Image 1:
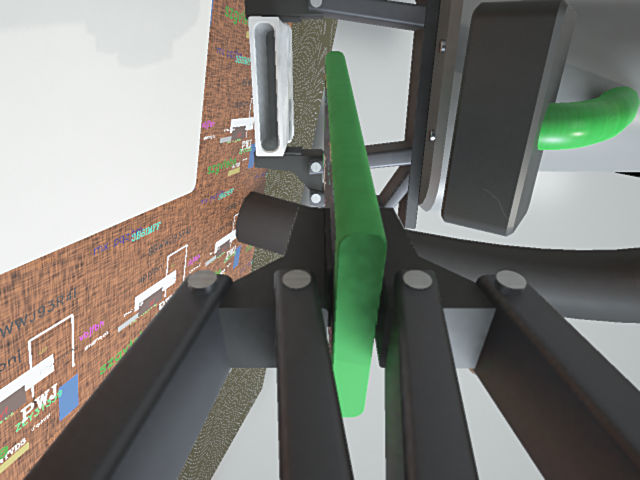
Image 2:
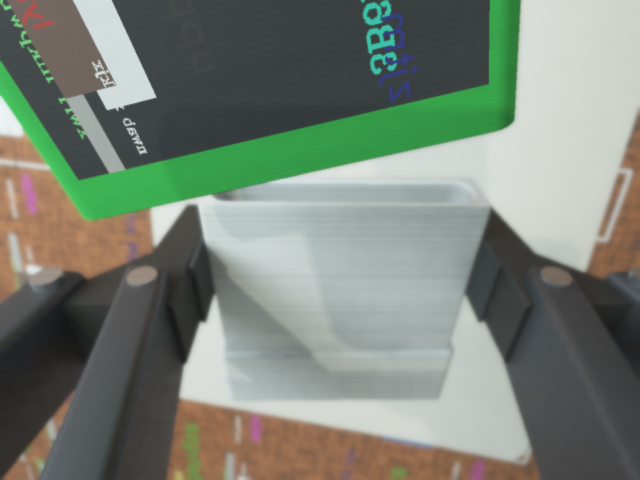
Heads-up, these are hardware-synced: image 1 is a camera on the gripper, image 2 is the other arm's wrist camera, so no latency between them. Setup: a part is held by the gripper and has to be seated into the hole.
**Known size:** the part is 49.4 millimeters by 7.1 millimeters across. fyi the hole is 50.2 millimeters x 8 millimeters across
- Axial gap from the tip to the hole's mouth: 17.7 mm
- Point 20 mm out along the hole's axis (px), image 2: [350, 83]
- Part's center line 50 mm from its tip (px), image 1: [339, 184]
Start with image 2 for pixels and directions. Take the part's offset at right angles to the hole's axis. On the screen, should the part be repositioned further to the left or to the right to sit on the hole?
It should be repositioned further to the right.
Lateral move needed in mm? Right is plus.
8.4 mm
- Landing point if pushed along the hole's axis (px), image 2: [290, 283]
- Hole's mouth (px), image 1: [266, 90]
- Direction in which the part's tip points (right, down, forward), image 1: [-0.01, -0.61, 0.79]
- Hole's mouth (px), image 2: [344, 190]
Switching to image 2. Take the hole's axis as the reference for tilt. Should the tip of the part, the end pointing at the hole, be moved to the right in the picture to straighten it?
No
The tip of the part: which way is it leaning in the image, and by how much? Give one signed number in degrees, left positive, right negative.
-13.9°
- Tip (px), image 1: [333, 119]
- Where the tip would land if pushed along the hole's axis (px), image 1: [331, 114]
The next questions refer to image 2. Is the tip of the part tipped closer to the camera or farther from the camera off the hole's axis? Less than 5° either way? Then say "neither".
neither
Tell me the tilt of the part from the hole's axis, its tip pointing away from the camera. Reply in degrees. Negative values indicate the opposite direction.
0.6
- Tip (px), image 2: [286, 165]
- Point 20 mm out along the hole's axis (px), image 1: [260, 94]
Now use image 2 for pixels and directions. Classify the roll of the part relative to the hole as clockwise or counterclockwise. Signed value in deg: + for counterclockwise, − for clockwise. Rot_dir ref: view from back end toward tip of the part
0.0
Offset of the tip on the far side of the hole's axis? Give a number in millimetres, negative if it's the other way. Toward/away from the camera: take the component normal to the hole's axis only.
-27.6
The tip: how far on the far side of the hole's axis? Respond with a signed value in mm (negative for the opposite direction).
-27.6
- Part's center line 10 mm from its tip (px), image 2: [258, 75]
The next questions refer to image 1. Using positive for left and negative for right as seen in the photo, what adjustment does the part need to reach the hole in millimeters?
+27.2 mm
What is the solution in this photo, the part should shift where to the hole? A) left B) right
A
